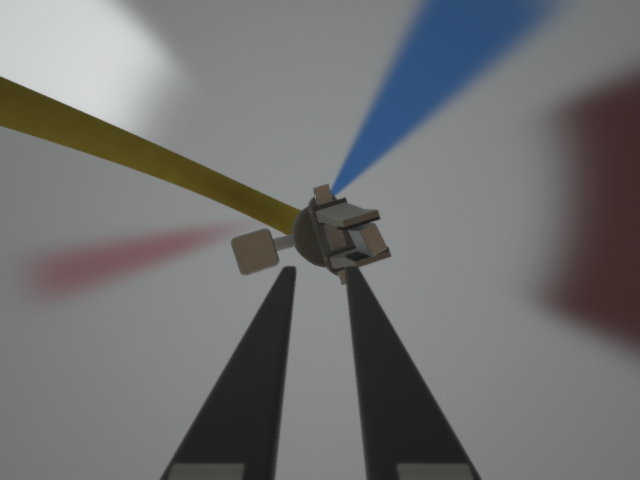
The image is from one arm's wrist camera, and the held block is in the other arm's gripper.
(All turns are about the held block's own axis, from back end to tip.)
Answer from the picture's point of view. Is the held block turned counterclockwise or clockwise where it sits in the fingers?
Counterclockwise
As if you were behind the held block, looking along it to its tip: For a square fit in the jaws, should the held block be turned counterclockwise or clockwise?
Counterclockwise
